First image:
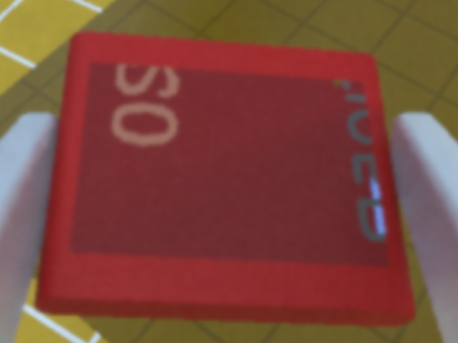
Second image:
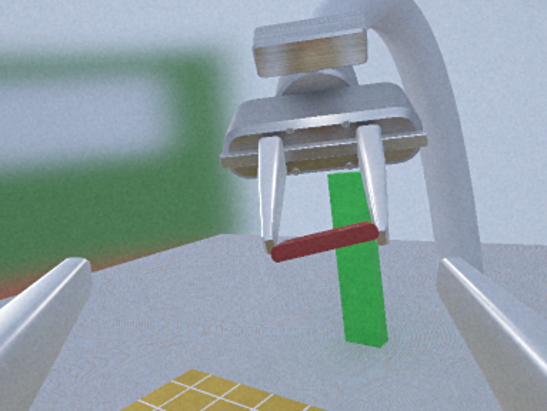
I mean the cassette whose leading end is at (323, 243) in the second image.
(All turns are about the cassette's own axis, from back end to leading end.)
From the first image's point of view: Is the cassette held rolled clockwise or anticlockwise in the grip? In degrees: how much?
Clockwise, 9°

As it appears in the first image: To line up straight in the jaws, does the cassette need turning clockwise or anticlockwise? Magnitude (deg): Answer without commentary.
Anticlockwise, 9°

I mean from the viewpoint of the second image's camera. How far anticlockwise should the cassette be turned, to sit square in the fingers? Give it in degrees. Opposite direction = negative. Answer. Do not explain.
-9

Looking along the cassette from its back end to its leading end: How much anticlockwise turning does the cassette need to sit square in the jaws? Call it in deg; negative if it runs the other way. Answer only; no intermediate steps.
9
